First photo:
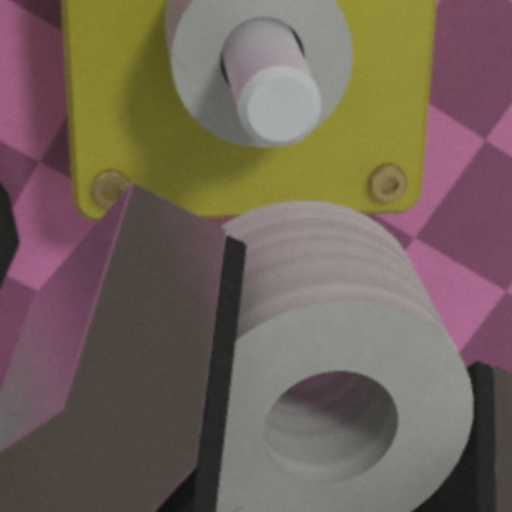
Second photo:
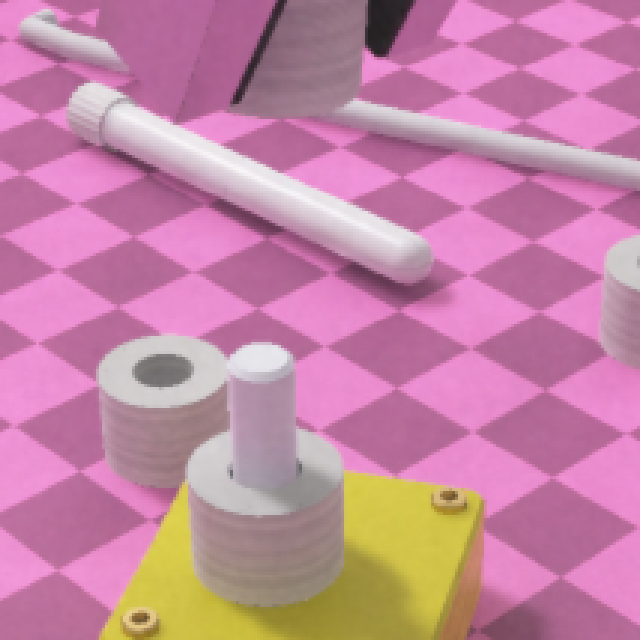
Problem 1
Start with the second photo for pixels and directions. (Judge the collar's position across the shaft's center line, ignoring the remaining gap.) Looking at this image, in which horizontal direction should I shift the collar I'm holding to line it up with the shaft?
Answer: To the left.

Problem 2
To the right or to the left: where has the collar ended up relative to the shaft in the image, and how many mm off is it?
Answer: To the right, 2.4 mm

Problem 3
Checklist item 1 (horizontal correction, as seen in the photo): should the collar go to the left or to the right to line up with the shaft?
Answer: Left

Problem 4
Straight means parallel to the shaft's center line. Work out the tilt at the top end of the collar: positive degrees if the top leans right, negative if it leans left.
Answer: +4°

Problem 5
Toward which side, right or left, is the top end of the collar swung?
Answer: right

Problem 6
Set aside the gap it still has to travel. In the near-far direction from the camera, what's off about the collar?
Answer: It's too near the camera.
